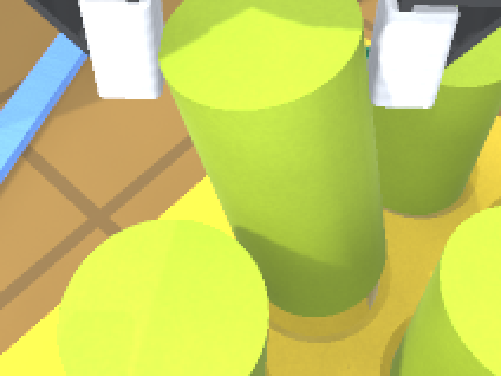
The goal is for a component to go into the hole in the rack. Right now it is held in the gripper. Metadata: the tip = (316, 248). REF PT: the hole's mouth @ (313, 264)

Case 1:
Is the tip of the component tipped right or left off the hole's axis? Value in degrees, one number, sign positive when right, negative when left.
11.6
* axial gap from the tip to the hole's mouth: 6.8 mm
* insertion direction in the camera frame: [-0.02, 0.68, 0.73]
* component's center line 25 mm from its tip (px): (297, 177)
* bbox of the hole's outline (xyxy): [246, 206, 380, 332]
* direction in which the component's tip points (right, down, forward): [0.19, 0.68, 0.71]
